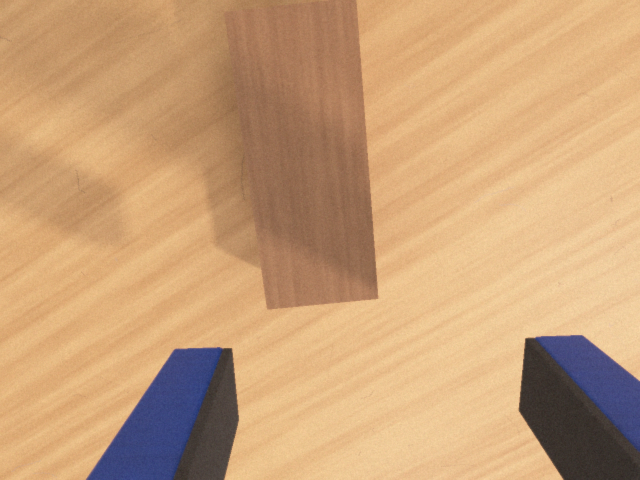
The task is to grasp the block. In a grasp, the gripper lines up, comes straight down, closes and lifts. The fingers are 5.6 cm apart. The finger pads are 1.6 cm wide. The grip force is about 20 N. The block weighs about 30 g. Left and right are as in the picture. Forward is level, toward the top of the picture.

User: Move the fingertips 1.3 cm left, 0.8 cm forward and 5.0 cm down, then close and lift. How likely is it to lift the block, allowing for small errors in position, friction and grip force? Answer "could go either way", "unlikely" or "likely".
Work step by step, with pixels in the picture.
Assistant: Open fingertips: [216, 263] and [409, 257]
Their height above the table: 0.5 cm
Way in: clear.
The fingers overlap it by 1.9 cm from their tips.
Width at the pads: 2.8 cm
Once gripped, the pads press on it head-on.
Weight: about 30 g
Center of mass: [308, 161], 3.1 cm horizontally from the middle of where it's gripped
The pads can hold that.
Answer: likely

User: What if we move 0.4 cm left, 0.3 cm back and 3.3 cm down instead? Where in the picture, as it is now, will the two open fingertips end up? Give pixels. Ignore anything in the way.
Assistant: [240, 322] and [452, 315]

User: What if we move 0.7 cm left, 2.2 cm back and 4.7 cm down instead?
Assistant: [240, 359] and [424, 353]

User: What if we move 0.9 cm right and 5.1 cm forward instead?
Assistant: [277, 114] and [612, 102]
